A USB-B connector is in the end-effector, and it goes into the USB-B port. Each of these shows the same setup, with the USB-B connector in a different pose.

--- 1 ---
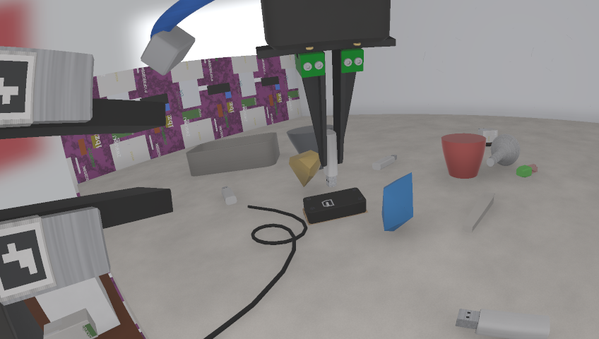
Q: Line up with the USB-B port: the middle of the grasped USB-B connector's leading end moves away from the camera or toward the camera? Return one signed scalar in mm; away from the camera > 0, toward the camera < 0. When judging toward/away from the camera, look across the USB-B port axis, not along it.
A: -2.9
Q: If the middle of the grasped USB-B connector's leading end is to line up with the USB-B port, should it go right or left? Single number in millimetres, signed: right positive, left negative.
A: -4.6
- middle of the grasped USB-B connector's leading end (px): (331, 185)

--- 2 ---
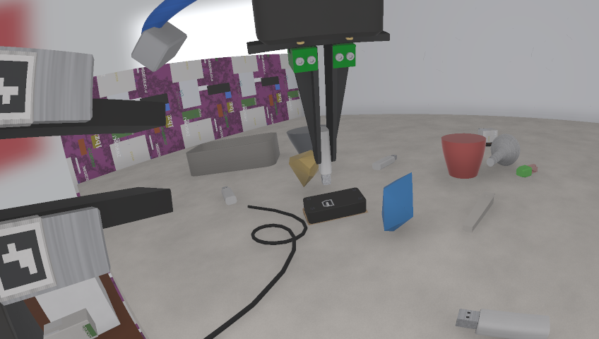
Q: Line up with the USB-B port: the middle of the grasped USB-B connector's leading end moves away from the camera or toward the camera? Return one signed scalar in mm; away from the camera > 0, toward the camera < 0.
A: 0.0
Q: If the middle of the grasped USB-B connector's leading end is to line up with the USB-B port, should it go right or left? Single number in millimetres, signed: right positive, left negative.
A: 0.0
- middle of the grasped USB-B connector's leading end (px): (326, 183)

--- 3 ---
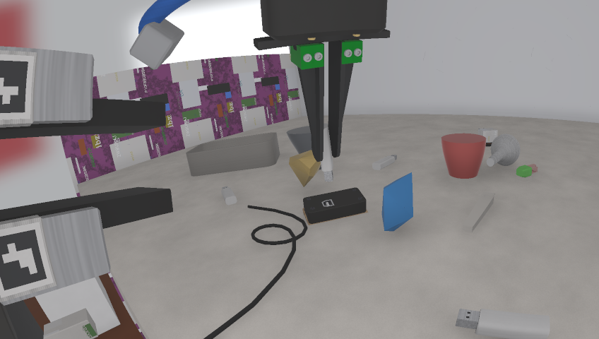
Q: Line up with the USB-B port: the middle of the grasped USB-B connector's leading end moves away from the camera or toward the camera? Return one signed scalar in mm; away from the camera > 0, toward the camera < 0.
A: -2.3
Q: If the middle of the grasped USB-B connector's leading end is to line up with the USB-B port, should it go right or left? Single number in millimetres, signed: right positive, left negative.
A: -3.0
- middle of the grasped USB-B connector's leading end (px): (329, 179)
